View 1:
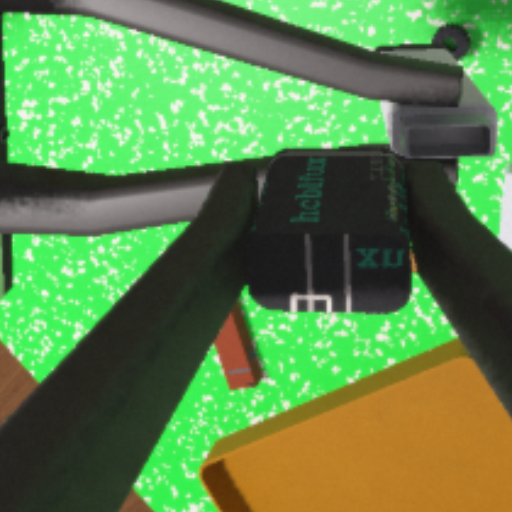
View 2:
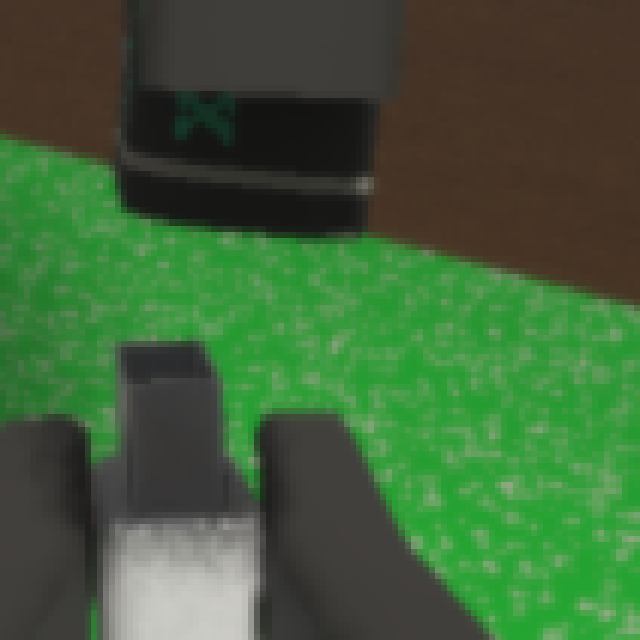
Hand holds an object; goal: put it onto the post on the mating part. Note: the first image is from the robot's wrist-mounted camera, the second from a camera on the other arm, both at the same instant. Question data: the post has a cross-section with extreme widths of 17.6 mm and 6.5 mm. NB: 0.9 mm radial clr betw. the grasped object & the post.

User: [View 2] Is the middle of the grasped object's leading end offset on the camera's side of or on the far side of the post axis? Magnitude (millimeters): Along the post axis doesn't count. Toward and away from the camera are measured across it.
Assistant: Camera's side, 21.6 mm
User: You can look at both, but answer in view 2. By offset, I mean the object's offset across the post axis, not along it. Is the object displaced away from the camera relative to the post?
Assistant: No
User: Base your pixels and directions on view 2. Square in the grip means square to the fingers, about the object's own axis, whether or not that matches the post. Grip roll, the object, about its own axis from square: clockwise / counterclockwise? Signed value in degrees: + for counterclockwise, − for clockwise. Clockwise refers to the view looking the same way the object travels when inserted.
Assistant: 0
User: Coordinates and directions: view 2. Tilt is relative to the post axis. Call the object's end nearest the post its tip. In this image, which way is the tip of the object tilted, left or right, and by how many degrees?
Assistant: Left, 9 degrees
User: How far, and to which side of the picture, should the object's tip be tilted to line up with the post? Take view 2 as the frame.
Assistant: 9° to the right
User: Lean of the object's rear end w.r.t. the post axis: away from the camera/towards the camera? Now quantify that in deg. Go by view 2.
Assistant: Towards, 2 degrees
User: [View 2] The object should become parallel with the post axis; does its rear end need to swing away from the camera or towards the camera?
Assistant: Away
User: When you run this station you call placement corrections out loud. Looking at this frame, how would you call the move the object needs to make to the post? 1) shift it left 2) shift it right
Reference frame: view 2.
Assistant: 1
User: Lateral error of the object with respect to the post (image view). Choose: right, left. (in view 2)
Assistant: Right
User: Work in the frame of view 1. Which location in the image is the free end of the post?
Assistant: (449, 141)
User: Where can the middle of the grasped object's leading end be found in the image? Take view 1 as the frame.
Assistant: (336, 179)
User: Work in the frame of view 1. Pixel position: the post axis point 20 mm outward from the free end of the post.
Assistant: (465, 175)
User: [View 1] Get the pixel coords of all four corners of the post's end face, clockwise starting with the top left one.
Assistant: (402, 126), (495, 123), (495, 156), (403, 159)
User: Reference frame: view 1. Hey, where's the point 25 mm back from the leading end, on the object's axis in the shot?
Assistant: (329, 257)
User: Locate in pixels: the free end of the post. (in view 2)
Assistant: (164, 361)
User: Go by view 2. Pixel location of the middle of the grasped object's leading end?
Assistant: (229, 203)
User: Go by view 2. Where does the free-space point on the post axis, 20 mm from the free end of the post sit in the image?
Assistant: (151, 64)
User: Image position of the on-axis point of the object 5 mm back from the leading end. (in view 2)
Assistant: (238, 115)
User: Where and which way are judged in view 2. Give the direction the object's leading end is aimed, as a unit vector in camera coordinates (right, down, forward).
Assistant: [-0.10, 0.99, 0.04]
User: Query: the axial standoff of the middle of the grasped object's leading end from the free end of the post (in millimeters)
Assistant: 12.4 mm
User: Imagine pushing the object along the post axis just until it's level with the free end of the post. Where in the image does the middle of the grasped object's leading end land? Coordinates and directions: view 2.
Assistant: (239, 423)
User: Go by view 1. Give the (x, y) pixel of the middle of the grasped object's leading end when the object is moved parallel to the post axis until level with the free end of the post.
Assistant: (336, 158)
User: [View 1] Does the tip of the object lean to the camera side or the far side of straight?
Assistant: It leans to the camera side, by 8°.
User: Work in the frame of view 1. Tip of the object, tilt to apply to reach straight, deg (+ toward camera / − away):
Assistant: -8°
